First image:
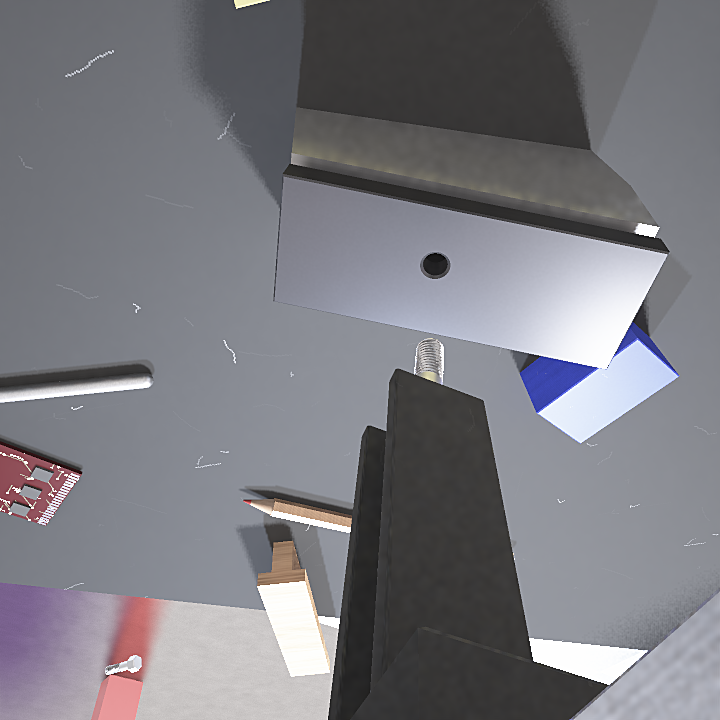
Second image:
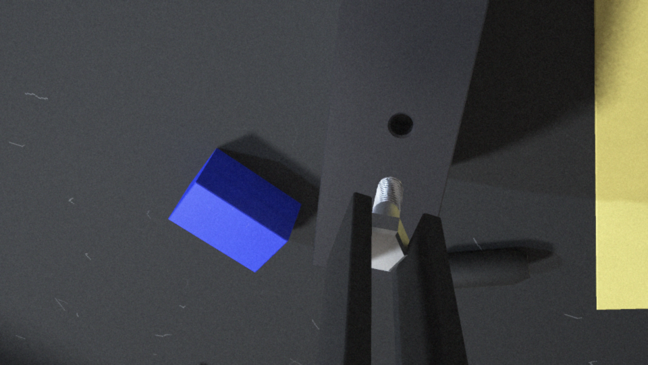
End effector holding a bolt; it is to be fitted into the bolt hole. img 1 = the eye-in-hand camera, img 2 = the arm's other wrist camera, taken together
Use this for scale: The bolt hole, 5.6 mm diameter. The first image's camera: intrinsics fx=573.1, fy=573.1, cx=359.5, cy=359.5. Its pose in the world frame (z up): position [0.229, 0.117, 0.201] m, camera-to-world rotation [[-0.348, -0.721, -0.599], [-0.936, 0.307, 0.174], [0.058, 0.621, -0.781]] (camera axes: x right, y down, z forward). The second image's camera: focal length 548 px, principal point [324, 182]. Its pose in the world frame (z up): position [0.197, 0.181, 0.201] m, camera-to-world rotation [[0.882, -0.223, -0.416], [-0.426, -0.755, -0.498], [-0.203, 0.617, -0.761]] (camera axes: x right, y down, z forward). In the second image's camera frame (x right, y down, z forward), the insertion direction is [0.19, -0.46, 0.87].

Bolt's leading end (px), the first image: [430, 348]
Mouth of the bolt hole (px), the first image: [435, 265]
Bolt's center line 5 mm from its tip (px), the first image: [429, 365]
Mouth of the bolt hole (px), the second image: [401, 125]
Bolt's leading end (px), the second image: [390, 187]
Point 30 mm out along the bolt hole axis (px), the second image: [391, 182]
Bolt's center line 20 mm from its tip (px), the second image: [380, 245]
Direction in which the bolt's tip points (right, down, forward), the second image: [0.19, -0.45, 0.87]
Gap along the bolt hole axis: 32.4 mm
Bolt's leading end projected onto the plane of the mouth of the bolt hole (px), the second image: [401, 125]
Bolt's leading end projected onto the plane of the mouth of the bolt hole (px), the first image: [435, 265]
